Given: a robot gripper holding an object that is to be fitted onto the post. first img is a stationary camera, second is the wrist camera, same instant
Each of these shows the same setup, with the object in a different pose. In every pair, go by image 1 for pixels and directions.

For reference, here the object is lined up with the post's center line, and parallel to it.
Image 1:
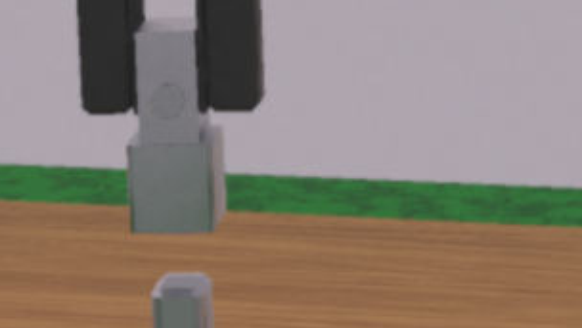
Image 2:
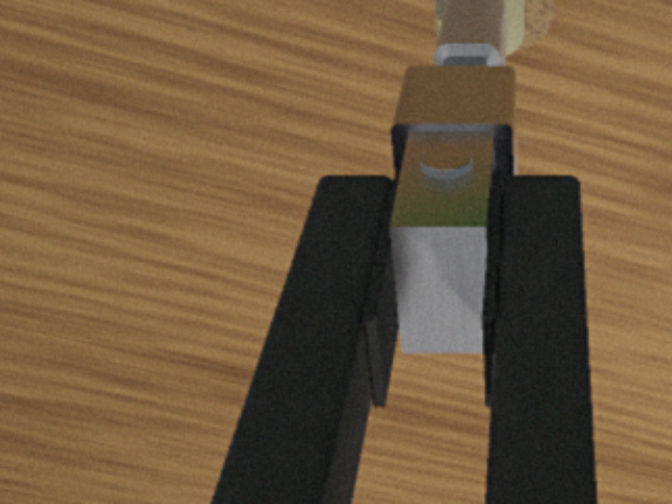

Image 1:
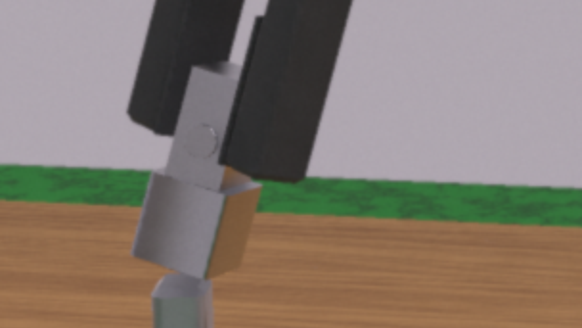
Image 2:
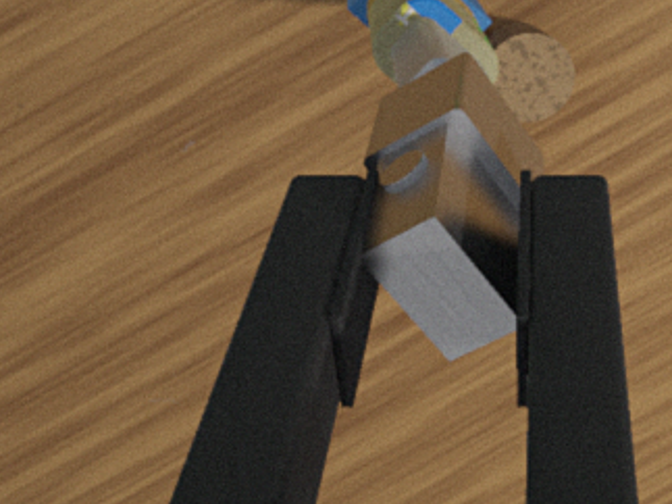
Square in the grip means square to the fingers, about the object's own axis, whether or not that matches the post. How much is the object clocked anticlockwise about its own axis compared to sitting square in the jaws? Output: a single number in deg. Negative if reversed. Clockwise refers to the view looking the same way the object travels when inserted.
31.5
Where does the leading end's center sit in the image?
[185, 262]
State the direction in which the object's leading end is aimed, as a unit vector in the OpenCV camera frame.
[-0.25, 0.95, 0.18]
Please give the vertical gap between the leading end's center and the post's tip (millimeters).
3 mm

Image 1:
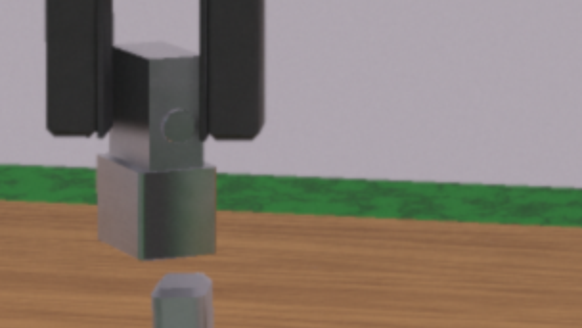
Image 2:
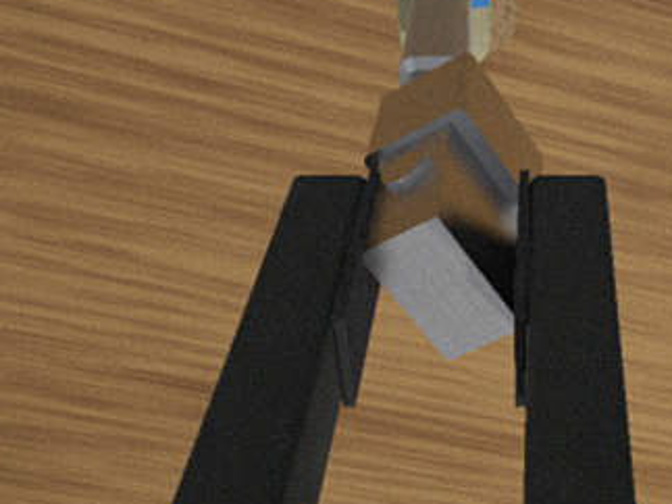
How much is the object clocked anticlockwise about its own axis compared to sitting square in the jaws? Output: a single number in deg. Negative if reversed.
30.2
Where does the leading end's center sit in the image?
[156, 247]
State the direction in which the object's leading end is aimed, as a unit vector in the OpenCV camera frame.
[0.00, 0.98, 0.20]
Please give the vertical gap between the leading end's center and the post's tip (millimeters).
7 mm

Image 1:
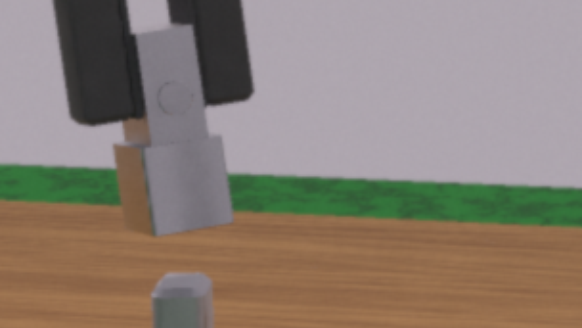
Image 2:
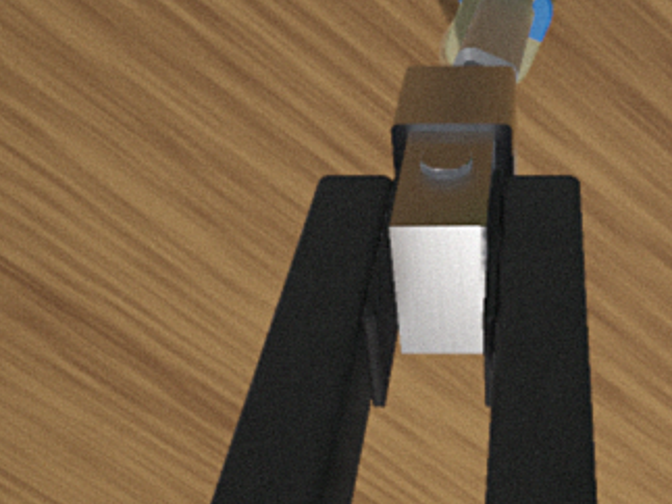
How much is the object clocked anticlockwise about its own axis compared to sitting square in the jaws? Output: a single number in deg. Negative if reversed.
0.0
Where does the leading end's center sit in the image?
[178, 226]
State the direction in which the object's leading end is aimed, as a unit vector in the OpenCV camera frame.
[0.14, 0.98, 0.11]
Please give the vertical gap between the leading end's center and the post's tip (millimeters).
11 mm
